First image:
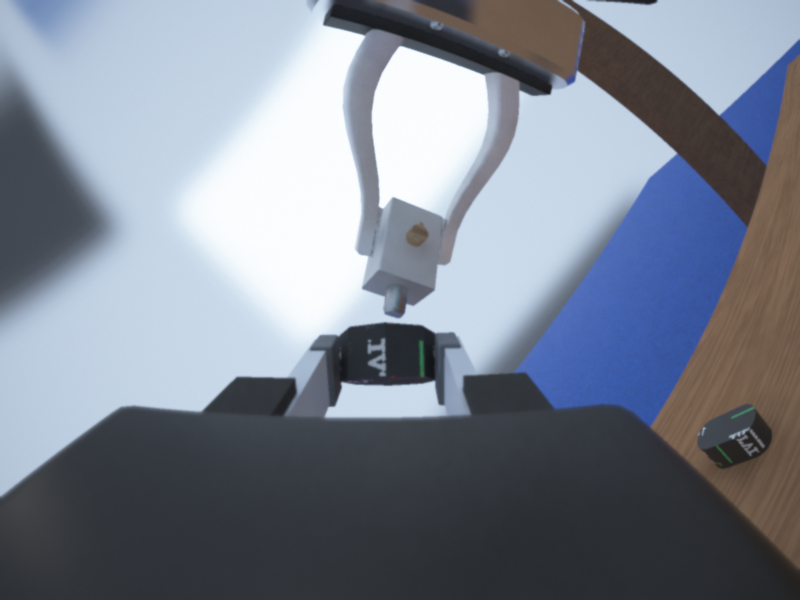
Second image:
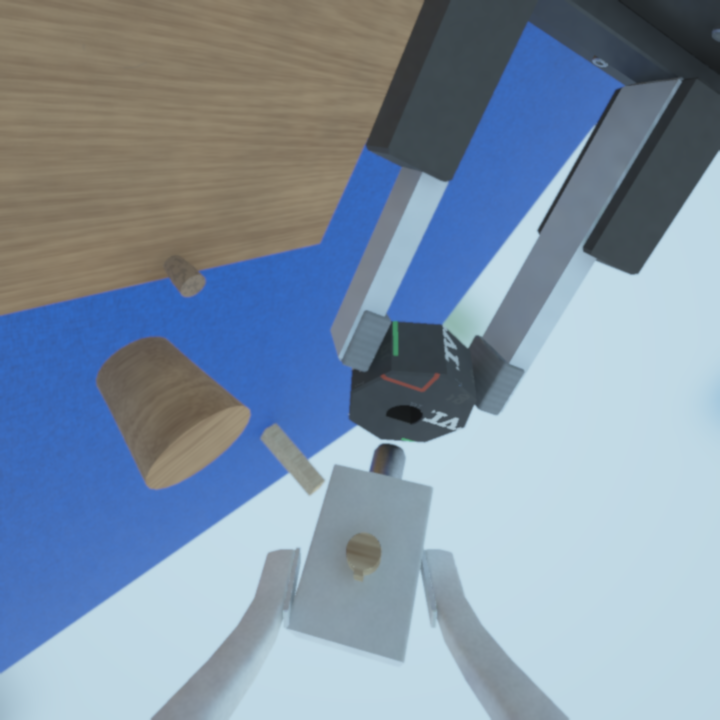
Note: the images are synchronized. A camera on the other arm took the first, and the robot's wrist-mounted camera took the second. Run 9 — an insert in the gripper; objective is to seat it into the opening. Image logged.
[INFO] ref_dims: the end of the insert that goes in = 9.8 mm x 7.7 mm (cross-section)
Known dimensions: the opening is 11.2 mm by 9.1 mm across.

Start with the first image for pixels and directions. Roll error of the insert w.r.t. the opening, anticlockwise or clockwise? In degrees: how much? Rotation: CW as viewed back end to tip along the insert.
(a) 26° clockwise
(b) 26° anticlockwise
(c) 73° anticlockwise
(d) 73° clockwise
b
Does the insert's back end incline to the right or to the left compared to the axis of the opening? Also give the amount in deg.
right, 9°
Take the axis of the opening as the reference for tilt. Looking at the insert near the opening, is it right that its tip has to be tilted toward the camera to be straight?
No
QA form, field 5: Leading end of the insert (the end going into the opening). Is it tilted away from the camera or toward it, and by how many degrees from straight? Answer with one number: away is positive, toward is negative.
-9°
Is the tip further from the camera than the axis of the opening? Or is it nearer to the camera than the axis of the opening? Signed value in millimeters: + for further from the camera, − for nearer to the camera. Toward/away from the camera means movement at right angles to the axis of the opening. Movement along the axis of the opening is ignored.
5
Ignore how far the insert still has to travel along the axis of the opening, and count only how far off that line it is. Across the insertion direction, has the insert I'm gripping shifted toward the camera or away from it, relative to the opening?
It has shifted away from the camera.
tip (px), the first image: (393, 315)
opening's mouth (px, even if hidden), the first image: (388, 334)
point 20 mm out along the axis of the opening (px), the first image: (388, 288)
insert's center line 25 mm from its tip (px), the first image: (401, 265)
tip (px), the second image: (391, 449)
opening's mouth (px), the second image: (404, 415)
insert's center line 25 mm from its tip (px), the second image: (372, 532)
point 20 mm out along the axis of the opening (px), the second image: (405, 476)
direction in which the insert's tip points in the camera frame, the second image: [0.24, -0.80, 0.55]
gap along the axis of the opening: 10 mm
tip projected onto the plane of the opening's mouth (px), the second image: (391, 421)
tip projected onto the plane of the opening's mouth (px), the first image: (393, 337)
